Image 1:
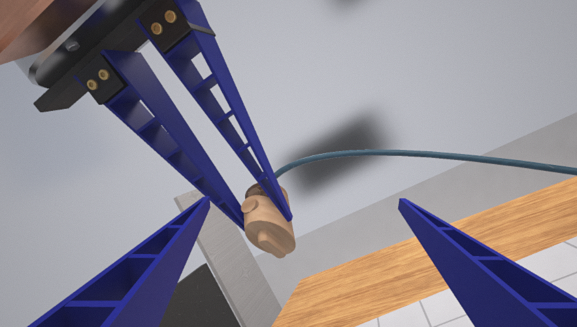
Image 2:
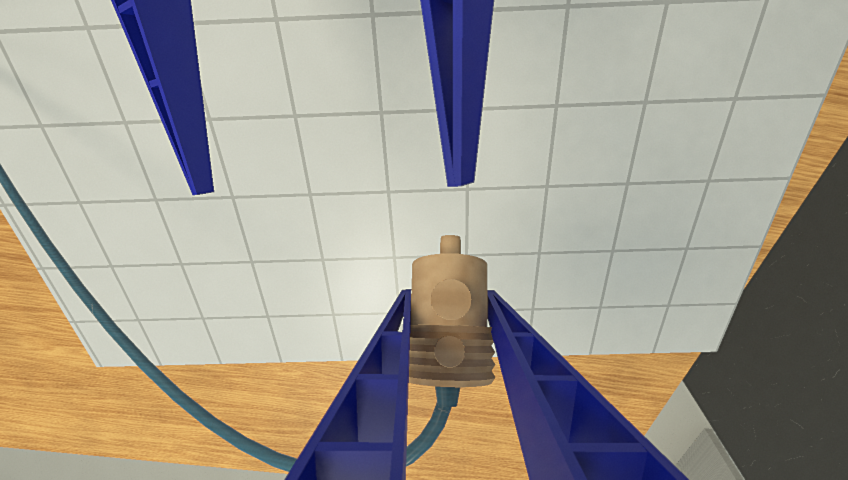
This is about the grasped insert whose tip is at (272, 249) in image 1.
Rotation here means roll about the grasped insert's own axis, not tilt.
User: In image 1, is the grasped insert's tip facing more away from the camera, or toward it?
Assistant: Toward
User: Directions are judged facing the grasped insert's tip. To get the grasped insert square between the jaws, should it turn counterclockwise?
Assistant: Yes
